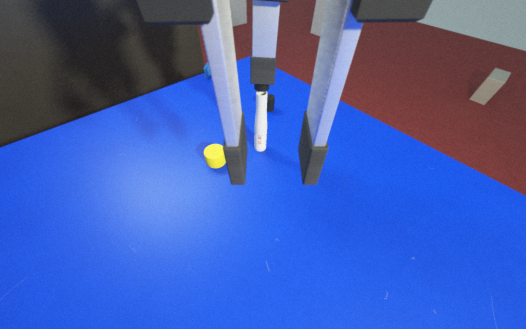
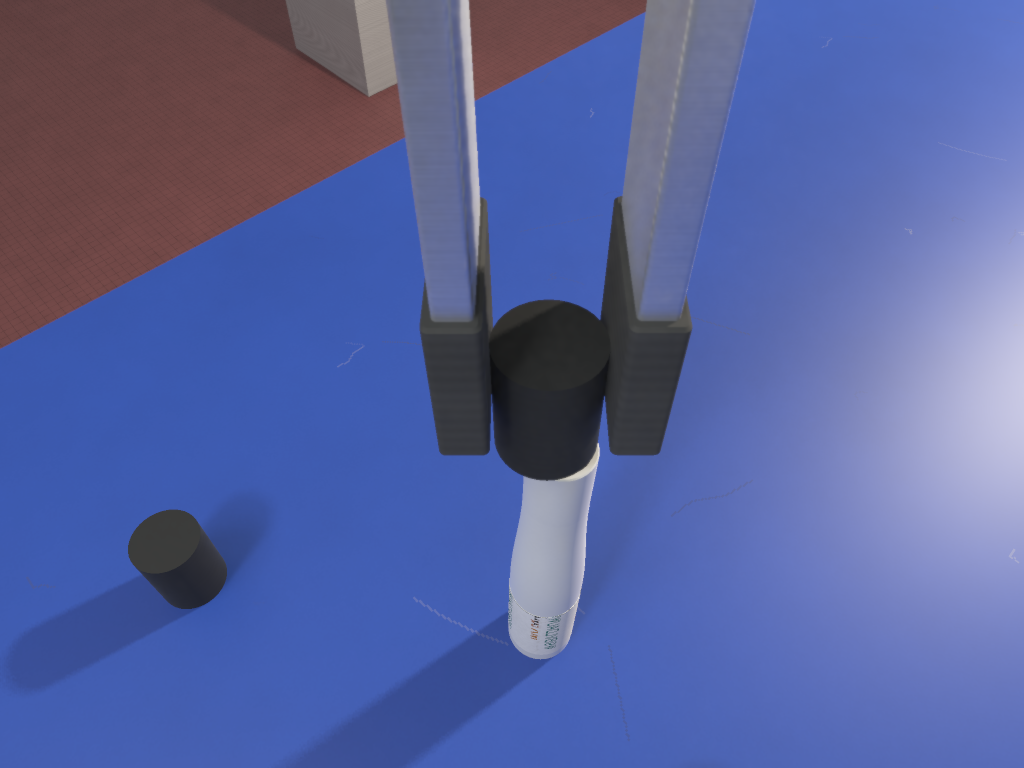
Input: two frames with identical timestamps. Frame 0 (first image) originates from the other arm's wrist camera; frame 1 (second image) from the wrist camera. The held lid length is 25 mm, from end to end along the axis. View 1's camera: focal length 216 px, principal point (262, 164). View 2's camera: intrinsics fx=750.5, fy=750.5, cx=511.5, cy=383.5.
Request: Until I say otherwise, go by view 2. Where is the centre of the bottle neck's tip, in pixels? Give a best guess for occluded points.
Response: (562, 448)

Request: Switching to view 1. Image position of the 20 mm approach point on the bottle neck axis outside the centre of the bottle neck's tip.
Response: (262, 76)

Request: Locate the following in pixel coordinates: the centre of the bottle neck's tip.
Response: (261, 92)

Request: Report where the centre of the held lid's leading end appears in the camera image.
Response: (261, 88)

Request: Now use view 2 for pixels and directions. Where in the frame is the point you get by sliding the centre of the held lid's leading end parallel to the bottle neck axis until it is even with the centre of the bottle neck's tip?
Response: (544, 449)

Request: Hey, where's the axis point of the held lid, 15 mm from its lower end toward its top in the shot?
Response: (548, 383)

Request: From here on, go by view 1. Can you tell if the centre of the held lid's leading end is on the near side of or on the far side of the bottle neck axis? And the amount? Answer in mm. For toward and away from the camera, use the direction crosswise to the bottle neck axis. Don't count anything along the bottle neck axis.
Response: 3.2 mm to the far side

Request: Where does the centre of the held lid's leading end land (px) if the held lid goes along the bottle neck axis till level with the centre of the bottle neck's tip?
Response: (261, 91)

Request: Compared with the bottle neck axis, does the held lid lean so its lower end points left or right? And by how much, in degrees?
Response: 1 degree left

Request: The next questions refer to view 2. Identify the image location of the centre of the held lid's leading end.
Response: (545, 436)

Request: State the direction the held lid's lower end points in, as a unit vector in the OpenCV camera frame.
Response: [0.01, 0.62, 0.78]

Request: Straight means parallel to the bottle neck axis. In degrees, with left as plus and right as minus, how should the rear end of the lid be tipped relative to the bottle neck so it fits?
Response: -2°

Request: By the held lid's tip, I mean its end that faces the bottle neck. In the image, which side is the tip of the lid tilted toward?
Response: Right
